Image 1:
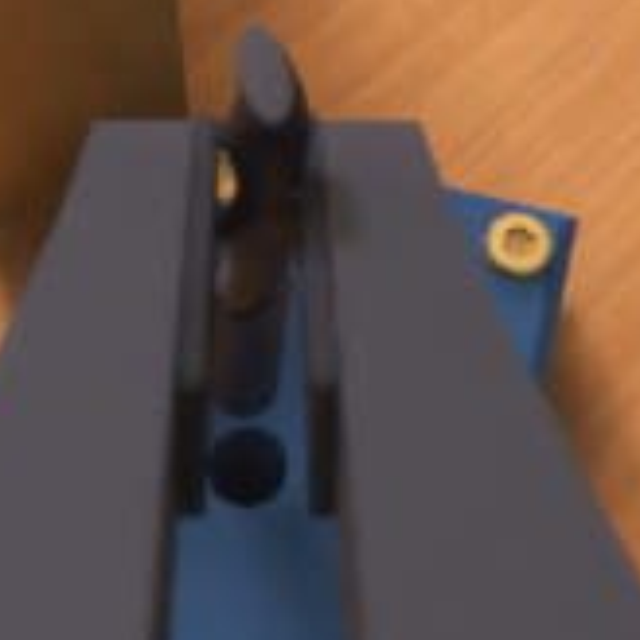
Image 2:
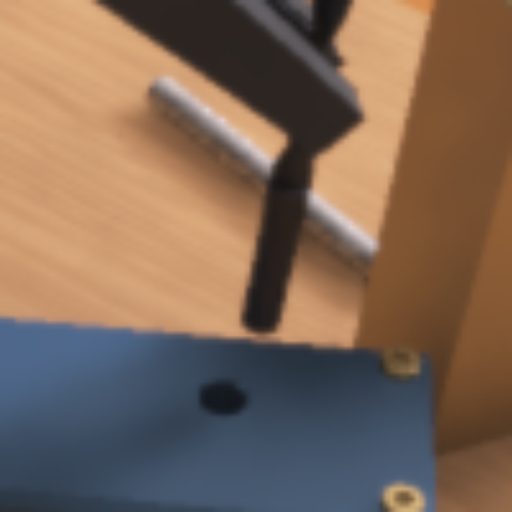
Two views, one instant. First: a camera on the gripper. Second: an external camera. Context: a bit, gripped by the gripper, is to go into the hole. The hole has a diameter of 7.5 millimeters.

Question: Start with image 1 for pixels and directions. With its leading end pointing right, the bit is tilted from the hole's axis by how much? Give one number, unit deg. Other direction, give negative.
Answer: -1.4

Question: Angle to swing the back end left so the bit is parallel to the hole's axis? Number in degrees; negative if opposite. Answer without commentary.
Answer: 1.4

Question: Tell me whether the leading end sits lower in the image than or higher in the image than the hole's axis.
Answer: Higher

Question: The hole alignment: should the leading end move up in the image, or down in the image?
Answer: Down

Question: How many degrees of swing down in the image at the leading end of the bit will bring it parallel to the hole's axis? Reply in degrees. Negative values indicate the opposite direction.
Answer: -0.9

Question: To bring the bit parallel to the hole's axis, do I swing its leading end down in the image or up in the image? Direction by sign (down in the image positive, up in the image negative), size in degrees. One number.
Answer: -0.9

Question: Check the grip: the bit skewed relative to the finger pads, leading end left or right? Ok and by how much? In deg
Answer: Left, 1.4 deg

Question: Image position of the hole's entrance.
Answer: (247, 467)

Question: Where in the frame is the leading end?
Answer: (242, 386)

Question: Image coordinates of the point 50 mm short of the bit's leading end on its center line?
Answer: (257, 166)

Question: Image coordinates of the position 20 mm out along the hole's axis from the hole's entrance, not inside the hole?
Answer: (246, 416)

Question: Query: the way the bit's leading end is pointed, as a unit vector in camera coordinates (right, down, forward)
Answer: [-0.03, 0.37, 0.93]

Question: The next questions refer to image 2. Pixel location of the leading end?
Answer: (259, 323)

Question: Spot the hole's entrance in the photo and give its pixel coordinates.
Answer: (223, 397)

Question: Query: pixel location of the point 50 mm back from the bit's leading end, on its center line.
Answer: (318, 54)

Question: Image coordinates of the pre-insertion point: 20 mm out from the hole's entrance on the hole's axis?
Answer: (239, 302)

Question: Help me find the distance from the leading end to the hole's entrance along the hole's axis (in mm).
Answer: 14.9 mm

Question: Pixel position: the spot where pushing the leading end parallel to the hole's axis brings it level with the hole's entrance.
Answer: (246, 393)

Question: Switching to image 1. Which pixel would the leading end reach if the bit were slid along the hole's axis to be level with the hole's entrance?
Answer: (244, 426)

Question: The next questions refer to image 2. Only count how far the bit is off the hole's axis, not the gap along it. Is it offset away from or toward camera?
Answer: Away

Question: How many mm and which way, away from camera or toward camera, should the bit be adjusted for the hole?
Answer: 1.6 mm toward the camera.
